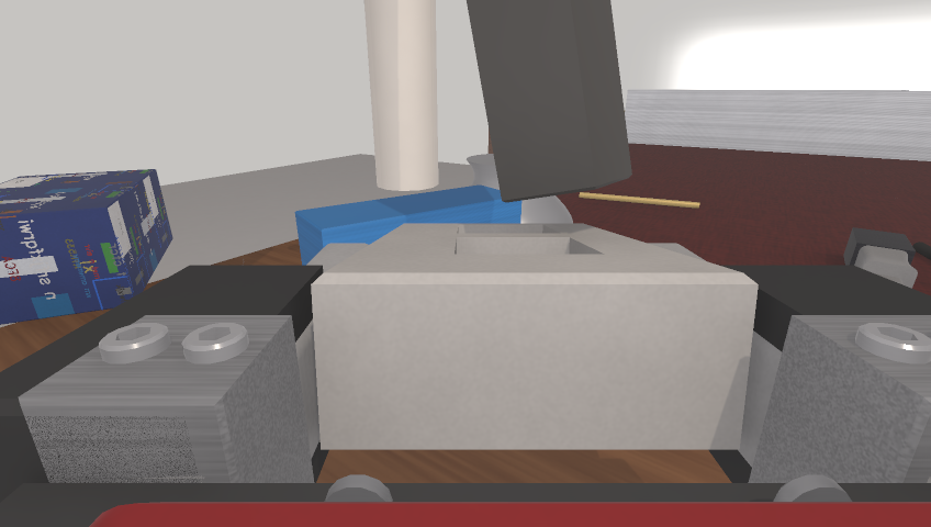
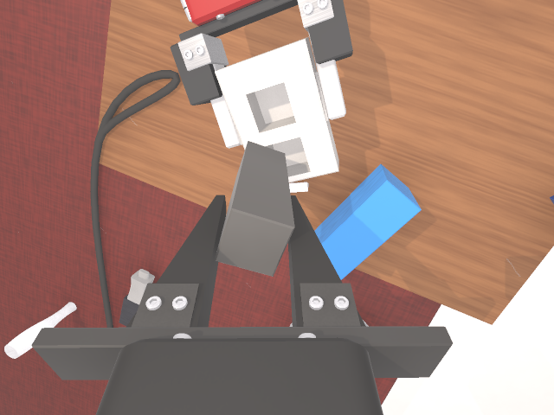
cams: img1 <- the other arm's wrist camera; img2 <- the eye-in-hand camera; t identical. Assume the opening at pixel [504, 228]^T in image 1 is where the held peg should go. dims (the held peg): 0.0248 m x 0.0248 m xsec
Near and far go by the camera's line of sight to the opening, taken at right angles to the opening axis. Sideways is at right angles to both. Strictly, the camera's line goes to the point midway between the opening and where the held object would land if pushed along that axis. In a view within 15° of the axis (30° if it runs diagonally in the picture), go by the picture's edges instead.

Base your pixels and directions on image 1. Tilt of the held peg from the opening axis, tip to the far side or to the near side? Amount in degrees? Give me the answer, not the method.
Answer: far side, 2.3 degrees
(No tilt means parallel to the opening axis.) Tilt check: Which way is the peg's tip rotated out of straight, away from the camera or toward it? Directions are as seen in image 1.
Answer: The tip is rotated 2.3° away from the camera.
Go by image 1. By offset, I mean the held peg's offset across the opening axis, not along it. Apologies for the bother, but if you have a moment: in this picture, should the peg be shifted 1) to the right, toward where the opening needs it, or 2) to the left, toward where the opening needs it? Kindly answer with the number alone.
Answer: 2
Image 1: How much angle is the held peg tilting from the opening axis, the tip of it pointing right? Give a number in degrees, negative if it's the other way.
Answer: 10.7
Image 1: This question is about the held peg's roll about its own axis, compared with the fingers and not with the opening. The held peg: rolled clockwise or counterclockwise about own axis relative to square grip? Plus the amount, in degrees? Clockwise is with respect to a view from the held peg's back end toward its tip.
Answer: clockwise, 18.9 degrees
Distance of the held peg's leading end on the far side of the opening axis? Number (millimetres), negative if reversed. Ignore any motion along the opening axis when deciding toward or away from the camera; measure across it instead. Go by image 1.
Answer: -2.2
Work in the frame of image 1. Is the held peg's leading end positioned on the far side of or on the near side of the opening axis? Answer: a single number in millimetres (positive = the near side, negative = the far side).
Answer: 2.2
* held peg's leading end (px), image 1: (568, 190)
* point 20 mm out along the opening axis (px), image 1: (505, 152)
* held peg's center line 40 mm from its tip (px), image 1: (543, 24)
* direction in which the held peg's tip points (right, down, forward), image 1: [0.19, 0.97, 0.18]
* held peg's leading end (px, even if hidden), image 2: (260, 164)
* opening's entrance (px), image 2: (287, 159)
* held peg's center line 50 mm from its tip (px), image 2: (257, 196)
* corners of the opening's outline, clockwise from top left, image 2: (264, 146), (300, 136), (310, 171), (275, 179)
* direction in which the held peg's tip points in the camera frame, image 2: [-0.02, -0.45, 0.89]
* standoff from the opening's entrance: 10.2 mm
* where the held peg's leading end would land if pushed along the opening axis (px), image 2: (263, 158)
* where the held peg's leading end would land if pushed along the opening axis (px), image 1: (566, 230)
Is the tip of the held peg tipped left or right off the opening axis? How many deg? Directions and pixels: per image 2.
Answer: left, 7.9 degrees
